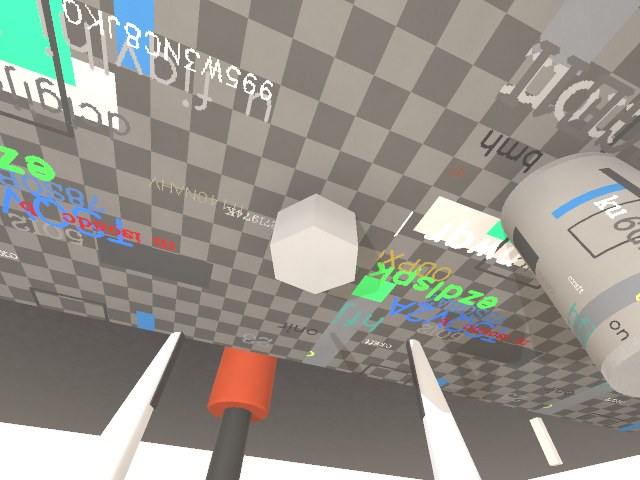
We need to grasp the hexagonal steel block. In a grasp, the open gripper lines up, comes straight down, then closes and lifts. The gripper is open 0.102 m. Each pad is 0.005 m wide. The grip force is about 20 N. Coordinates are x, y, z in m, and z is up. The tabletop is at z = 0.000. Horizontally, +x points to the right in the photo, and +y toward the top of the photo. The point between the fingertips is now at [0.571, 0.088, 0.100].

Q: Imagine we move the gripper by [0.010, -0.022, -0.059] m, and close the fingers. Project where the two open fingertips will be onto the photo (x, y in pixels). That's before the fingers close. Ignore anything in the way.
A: [243, 271] and [398, 275]

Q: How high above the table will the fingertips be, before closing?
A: 0.041 m

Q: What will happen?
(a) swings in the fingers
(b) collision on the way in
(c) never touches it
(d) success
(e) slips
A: c

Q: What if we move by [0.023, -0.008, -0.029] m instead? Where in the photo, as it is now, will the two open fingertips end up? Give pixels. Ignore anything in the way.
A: [250, 296] and [436, 301]

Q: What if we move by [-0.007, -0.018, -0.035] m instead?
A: [205, 297] and [377, 302]

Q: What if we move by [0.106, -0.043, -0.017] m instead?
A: [394, 354] and [570, 360]

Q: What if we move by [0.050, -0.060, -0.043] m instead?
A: [303, 327] and [449, 332]

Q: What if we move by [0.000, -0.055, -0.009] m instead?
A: [217, 370] and [386, 376]

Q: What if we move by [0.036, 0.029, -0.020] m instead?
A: [260, 262] and [493, 268]

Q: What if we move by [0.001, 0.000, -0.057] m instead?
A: [222, 250] and [391, 254]

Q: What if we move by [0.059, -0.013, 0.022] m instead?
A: [308, 400] and [550, 409]
